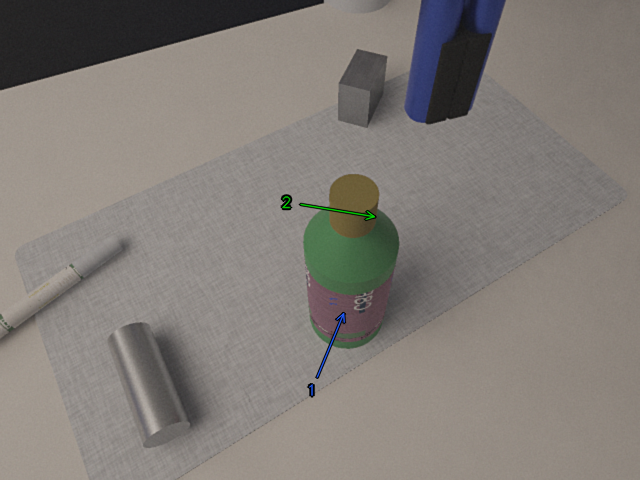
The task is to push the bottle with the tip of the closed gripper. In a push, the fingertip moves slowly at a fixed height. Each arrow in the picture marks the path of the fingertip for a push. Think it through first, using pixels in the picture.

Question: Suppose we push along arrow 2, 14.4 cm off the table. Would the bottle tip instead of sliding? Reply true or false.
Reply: Center of mass: (348, 275)
Path: (300, 204) to (374, 216)
The push is 14.4 cm up, and the edge of the base is 3.1 cm past the center of mass.
Tipping takes table friction over about 0.2, and most tables have more.
Answer: true
